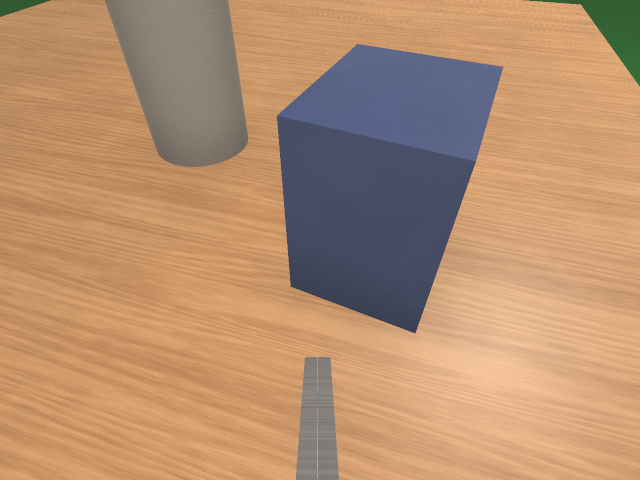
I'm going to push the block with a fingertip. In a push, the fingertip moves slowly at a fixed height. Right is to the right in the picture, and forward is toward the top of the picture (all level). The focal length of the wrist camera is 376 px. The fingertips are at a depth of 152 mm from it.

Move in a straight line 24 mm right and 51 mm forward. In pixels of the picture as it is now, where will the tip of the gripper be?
(365, 272)

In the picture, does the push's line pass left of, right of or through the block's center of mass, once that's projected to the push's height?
Through it

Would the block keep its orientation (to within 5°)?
Yes.

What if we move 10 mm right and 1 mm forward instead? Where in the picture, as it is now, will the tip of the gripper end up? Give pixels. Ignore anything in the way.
(341, 368)

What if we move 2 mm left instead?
(312, 369)
